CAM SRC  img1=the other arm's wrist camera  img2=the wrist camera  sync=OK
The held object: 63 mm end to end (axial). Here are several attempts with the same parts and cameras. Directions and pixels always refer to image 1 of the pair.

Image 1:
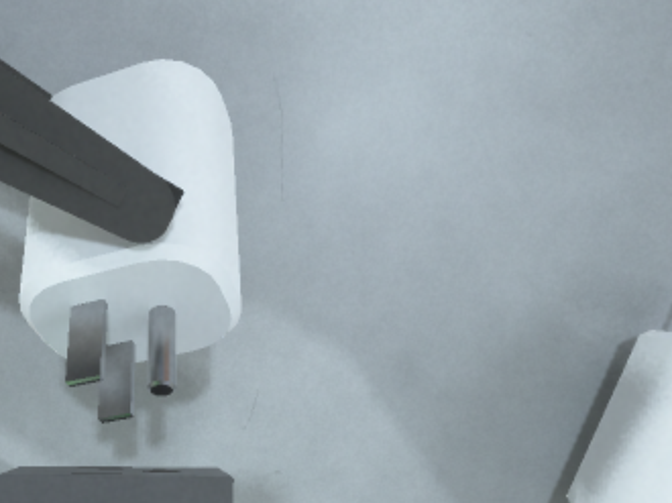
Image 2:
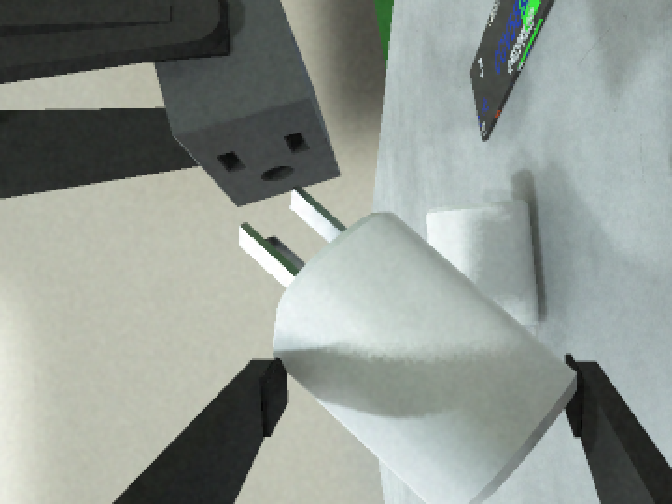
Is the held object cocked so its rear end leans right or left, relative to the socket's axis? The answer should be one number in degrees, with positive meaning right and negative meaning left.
1
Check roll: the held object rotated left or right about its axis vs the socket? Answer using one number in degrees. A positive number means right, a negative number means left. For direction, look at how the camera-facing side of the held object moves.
-22
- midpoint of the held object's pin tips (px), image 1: [128, 396]

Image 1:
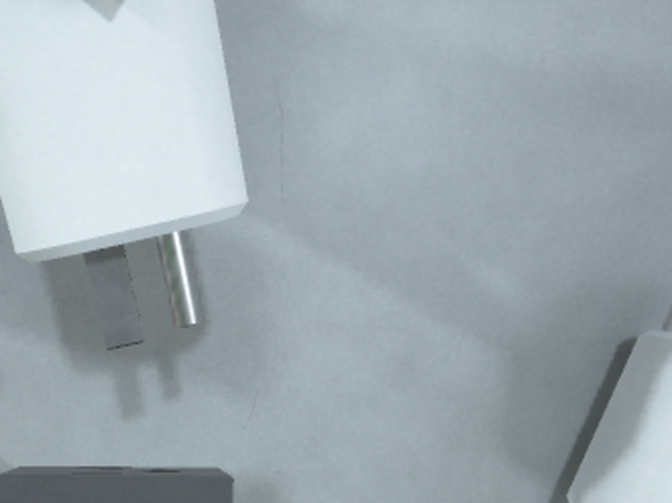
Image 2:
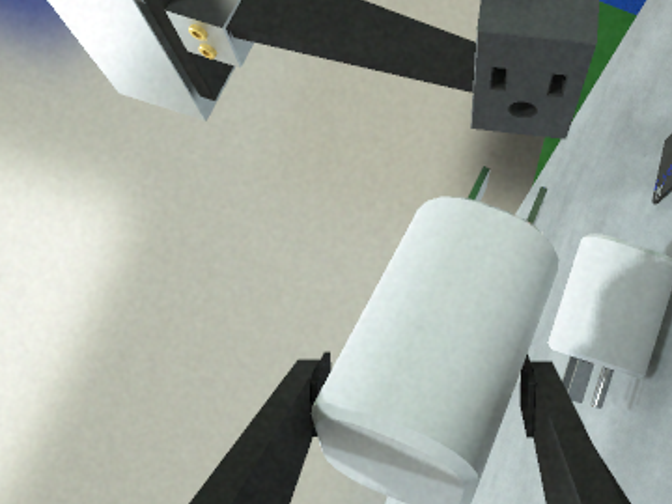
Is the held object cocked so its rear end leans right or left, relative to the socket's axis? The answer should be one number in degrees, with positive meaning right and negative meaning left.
-13
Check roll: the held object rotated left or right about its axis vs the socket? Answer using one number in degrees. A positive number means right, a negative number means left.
0
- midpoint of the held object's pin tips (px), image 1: [154, 332]

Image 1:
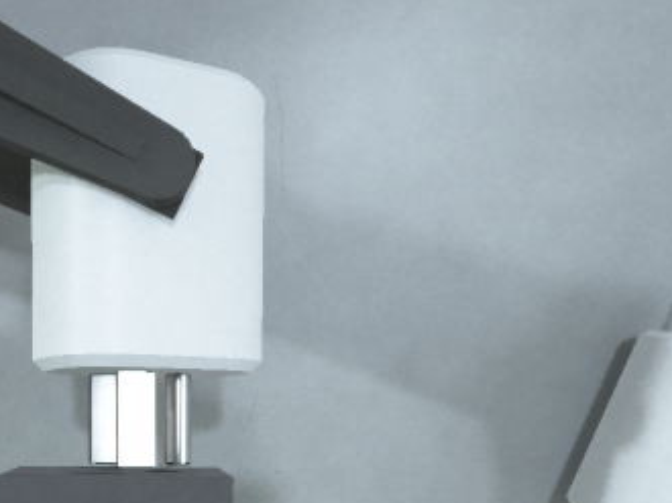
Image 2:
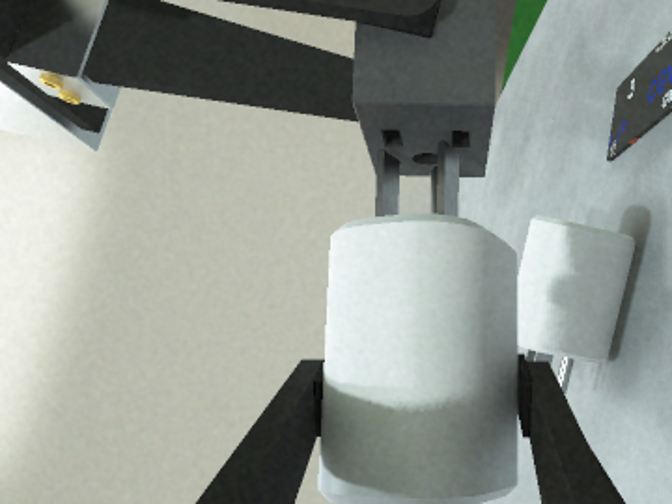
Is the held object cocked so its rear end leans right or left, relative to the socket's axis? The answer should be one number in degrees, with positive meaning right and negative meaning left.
0
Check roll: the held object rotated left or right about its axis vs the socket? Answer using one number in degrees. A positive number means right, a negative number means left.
24
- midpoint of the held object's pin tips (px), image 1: [147, 465]

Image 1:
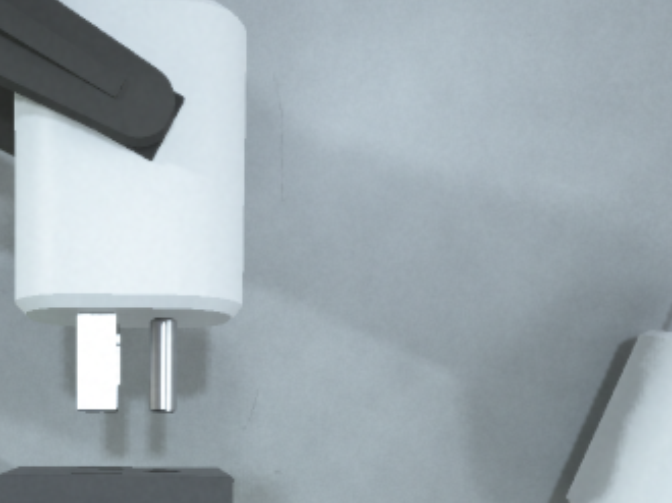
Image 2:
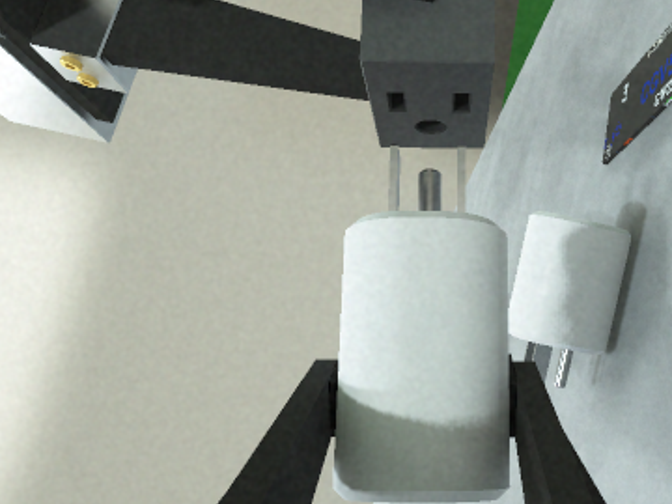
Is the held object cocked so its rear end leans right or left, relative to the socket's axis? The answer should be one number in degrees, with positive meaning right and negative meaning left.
0
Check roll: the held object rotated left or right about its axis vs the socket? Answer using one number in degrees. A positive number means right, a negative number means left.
0
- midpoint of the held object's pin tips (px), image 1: [128, 412]

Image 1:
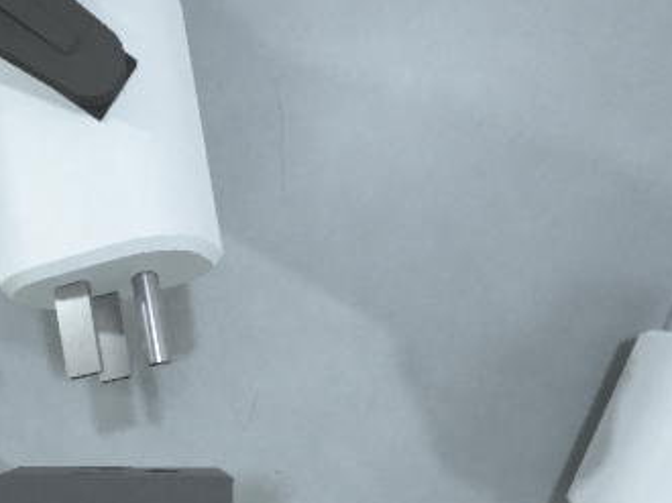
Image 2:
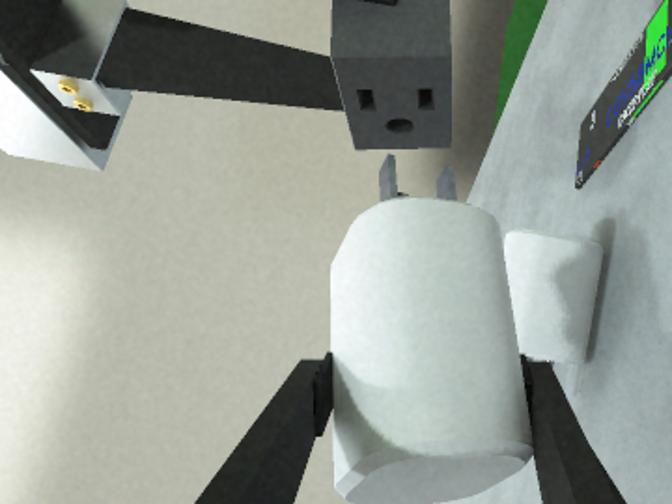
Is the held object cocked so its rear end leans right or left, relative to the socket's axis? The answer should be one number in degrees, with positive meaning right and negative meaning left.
-10
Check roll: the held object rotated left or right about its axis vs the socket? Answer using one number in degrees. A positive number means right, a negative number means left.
-23
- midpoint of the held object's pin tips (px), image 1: [128, 373]
